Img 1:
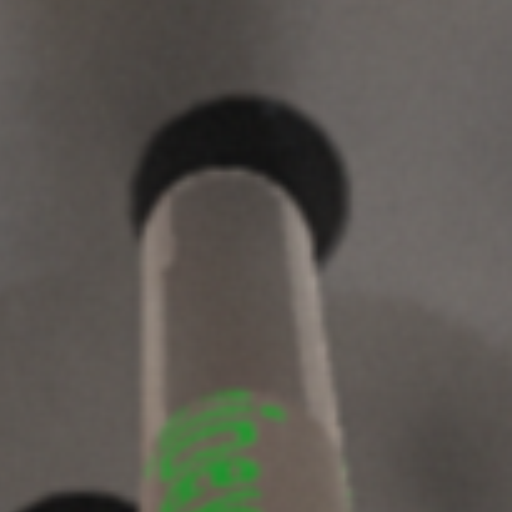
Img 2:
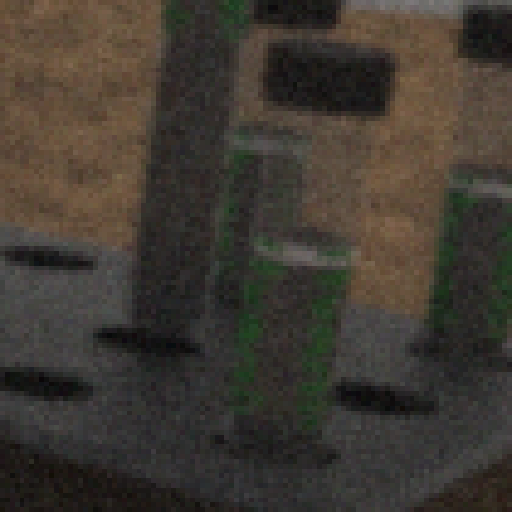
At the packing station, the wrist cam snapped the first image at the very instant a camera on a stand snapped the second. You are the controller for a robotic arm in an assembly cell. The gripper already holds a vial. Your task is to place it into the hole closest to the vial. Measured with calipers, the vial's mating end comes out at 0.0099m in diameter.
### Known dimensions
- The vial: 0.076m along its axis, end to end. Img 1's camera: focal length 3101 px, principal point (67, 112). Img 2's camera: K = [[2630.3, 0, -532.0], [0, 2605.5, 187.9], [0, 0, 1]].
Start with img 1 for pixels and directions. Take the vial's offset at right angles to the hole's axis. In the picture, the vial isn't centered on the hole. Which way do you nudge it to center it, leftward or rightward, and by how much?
Rightward, 1.1 mm
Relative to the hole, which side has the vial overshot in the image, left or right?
Left
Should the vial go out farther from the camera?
No
